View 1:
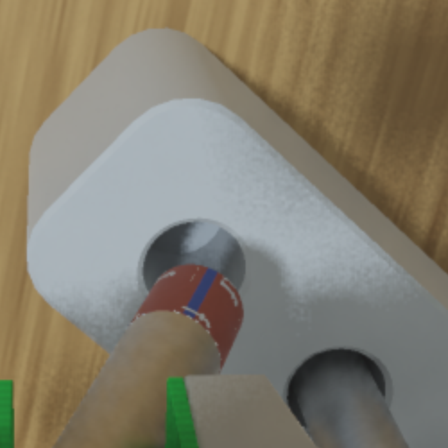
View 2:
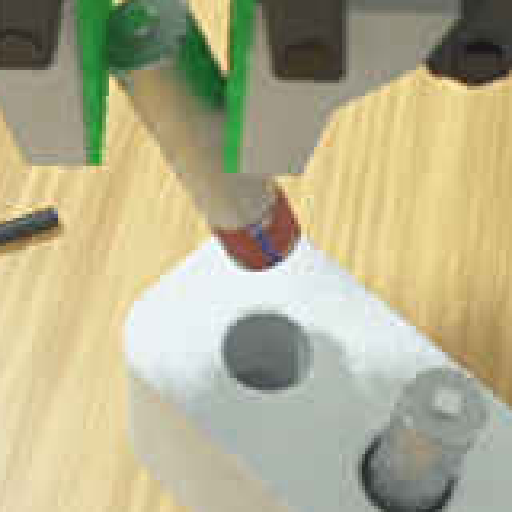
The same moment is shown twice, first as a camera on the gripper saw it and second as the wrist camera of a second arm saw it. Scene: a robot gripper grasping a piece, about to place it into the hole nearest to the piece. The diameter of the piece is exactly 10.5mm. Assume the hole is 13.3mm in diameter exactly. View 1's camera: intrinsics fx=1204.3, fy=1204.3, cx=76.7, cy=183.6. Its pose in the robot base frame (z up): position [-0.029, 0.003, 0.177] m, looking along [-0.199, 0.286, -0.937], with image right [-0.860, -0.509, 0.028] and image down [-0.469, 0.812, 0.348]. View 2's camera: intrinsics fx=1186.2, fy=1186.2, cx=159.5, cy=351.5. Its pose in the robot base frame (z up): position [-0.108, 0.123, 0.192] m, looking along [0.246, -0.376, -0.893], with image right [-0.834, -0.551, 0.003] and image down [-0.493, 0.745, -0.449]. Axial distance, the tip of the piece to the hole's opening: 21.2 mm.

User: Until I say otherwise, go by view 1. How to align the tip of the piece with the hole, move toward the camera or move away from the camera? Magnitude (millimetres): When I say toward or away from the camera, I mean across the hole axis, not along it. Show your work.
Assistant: View 1: tip at (197, 306), hole at (195, 272)
View 2: tip at (262, 238), hole at (267, 348)
Let g be the gap along the axis, d the offset away from view 1's camera, and s the offset to the right in view 1
s ≈ -0.9 mm
In view 1 it looks 3.7 mm out along the axis: 0.43 g + 0.9 d + 0.01 s = 3.7
In view 2 it looks 14.2 mm out along the axis: 0.46 g - 0.81 d + 0.37 s = 14.2
Solving: g = 21.1 mm, d = -6.0 mm
Answer: 6.0 mm away
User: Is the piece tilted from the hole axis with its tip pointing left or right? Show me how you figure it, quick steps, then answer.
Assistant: Tip at (197, 306)
20 mm back along its center line: (146, 400)
If it were straight, that would be at (222, 400)
The difference has a component of 73.4 px left
At about 10.55 px/mm, that's 73.4 / 10.55 = 7.0 mm
Its rear end leans asin(7.0 / 20) = 20° that way, so its tip points right
Answer: Right
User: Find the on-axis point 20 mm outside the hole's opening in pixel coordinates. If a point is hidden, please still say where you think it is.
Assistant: (216, 346)
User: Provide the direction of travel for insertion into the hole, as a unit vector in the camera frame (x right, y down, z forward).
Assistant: [-0.03, -0.35, 0.94]
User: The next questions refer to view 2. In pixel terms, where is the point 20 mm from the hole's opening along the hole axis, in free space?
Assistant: (280, 279)
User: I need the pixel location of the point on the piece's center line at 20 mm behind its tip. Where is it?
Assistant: (215, 156)
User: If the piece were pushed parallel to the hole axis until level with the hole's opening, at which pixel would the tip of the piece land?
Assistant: (251, 314)
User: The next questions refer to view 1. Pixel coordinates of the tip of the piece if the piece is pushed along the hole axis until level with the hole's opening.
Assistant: (176, 232)
